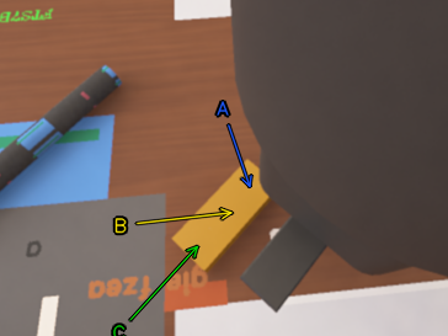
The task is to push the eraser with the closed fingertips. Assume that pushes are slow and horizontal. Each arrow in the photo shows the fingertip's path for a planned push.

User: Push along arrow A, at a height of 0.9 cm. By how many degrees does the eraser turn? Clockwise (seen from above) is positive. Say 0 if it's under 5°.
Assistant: 23
